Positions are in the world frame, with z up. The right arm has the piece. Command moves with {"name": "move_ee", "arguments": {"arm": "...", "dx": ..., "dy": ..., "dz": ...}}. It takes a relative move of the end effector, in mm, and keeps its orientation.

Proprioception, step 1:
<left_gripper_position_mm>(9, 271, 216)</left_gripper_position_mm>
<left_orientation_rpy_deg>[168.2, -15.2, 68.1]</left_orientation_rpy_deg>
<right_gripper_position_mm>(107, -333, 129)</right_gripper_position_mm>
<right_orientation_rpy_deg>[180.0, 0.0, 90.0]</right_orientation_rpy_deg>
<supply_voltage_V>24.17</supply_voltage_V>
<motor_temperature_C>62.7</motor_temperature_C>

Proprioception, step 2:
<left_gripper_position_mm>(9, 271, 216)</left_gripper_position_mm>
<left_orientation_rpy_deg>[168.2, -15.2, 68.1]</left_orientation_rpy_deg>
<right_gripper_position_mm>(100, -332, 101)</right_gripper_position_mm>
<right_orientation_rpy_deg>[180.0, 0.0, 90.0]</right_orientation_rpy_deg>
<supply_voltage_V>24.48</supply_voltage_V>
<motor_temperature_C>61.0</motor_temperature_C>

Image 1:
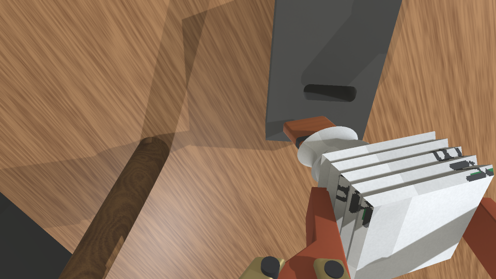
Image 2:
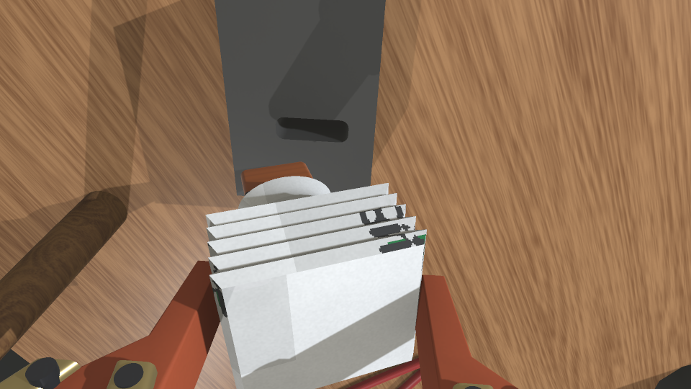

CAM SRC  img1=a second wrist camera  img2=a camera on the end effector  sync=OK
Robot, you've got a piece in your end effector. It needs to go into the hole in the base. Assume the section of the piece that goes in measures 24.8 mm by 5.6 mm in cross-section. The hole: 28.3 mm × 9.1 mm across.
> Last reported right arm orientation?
[180.0, 0.0, 90.0]
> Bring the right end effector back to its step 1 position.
{"name": "move_ee", "arguments": {"arm": "right", "dx": 7, "dy": -1, "dz": 28}}
